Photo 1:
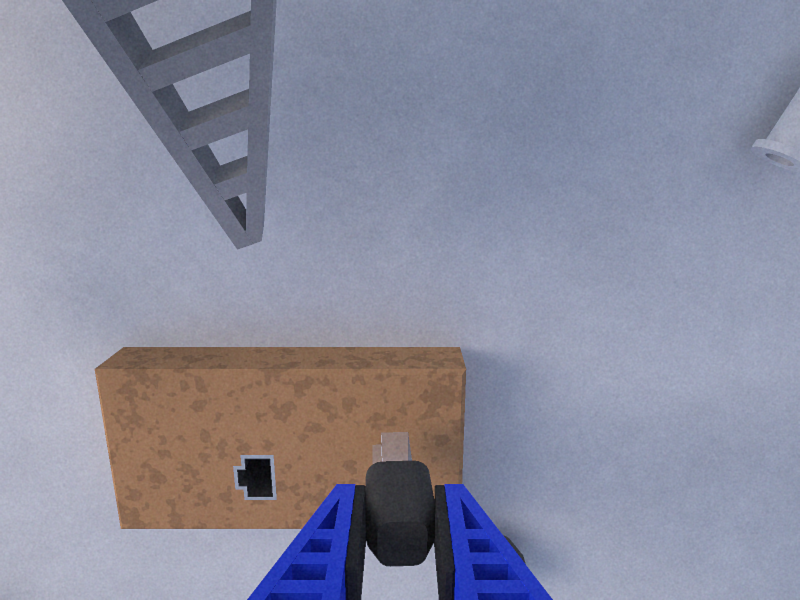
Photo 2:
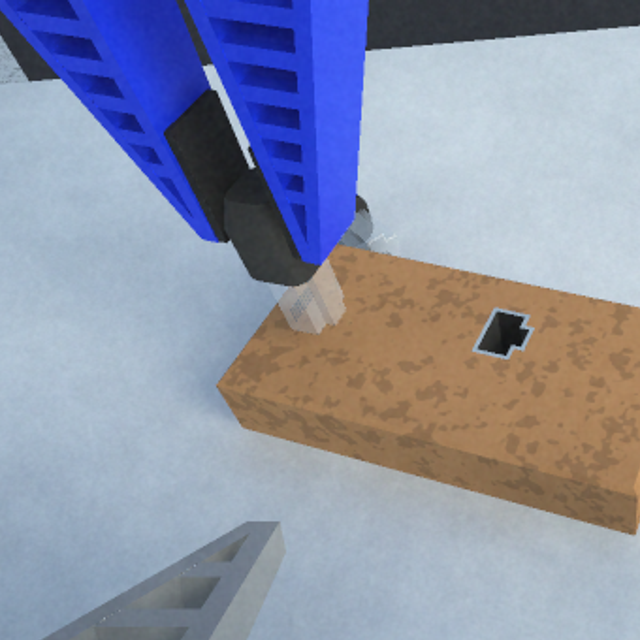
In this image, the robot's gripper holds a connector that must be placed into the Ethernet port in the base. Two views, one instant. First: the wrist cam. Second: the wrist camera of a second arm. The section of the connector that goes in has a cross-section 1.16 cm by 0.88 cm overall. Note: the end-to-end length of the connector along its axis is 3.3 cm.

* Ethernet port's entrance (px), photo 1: [258, 477]
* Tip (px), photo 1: [394, 452]
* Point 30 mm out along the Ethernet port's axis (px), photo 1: [225, 559]
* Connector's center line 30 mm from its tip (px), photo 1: [401, 534]
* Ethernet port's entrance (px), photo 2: [501, 333]
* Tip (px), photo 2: [318, 313]
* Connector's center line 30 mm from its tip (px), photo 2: [262, 197]
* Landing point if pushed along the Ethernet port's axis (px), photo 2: [329, 338]
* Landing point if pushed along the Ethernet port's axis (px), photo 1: [394, 436]
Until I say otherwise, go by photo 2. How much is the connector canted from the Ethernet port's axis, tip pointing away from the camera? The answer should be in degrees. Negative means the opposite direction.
-2
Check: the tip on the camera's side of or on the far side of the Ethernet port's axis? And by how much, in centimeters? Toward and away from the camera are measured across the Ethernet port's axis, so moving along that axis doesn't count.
Far side, 1.18 cm
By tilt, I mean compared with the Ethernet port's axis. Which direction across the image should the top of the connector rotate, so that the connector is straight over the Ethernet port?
Right
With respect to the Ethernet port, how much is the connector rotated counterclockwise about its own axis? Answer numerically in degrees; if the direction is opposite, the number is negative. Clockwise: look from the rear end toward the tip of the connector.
0
